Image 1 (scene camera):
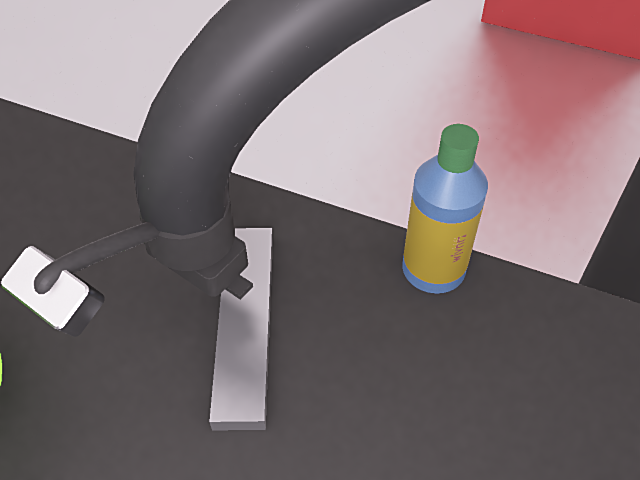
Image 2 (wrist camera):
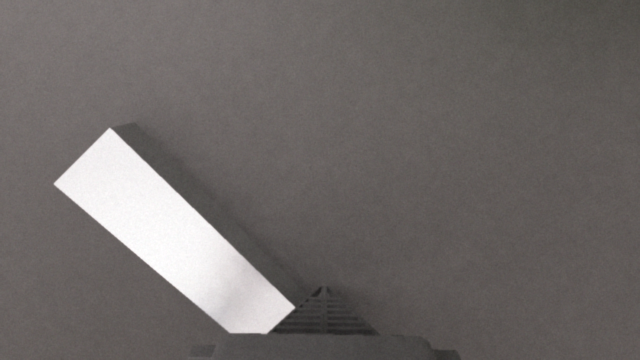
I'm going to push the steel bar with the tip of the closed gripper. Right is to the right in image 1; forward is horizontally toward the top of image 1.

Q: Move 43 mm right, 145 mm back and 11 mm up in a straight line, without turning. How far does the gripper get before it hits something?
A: About 34 mm
